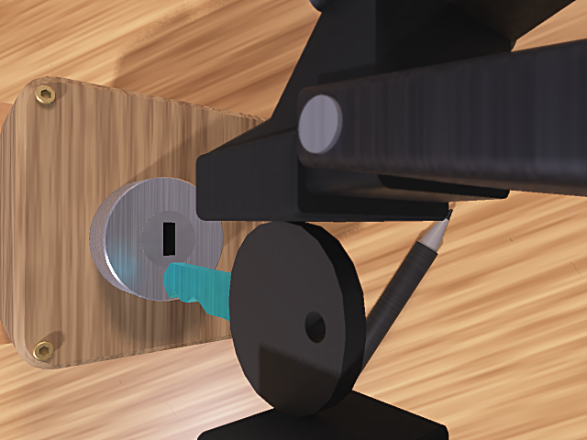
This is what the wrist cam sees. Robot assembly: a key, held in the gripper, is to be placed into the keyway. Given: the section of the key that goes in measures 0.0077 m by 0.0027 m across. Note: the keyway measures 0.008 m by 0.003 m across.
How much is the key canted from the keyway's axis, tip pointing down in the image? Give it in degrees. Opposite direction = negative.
-1
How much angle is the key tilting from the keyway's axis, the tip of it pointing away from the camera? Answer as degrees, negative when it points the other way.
-1
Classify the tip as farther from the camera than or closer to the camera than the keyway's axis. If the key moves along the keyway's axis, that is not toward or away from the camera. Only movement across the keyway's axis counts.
Closer
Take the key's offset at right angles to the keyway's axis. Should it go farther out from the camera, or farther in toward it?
Farther out from the camera, 2.7 mm.
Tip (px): (169, 279)
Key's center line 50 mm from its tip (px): (327, 325)
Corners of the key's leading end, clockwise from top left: (164, 274), (175, 273), (175, 283), (163, 284)
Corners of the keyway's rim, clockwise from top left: (163, 222), (175, 222), (175, 255), (163, 255)
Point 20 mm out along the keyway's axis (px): (207, 241)
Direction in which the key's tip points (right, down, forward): [-0.63, -0.03, 0.78]
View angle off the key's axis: 24 deg
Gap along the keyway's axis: 10.5 mm
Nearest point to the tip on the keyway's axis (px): (187, 239)
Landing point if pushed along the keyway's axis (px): (152, 274)
